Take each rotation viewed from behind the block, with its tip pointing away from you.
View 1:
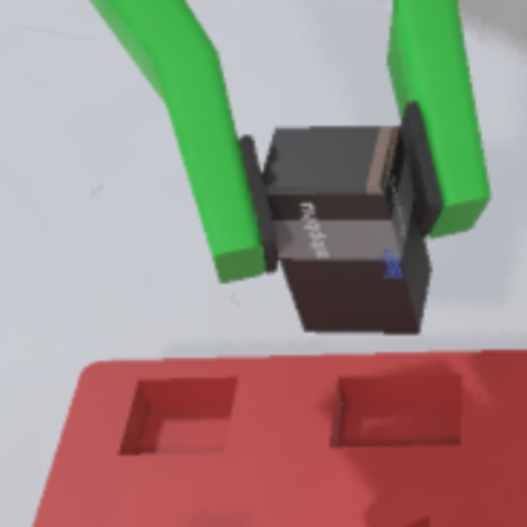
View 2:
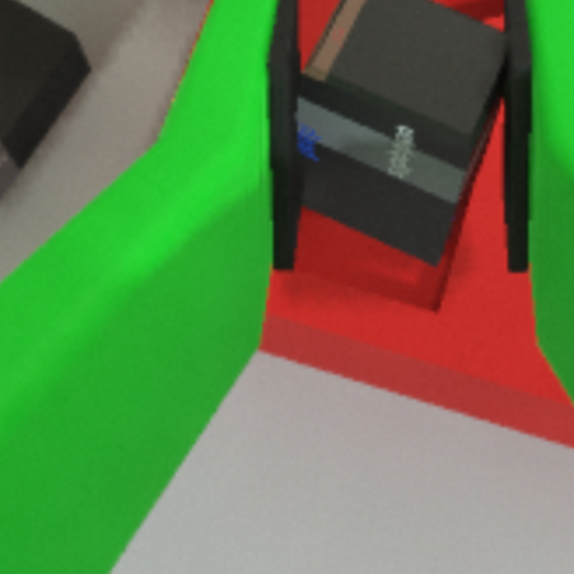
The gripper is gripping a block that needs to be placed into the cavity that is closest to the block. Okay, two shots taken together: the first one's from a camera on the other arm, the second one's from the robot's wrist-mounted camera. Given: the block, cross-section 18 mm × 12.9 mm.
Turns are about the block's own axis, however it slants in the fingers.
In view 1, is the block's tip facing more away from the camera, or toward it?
Away

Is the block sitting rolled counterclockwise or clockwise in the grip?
Clockwise
